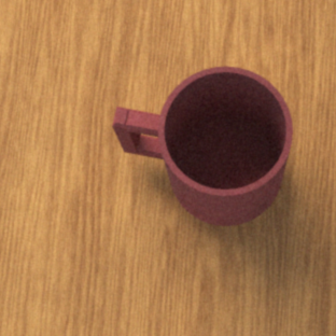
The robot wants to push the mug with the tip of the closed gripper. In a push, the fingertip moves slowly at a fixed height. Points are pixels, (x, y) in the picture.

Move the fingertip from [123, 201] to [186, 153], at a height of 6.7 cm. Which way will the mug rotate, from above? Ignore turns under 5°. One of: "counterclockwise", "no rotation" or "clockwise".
no rotation
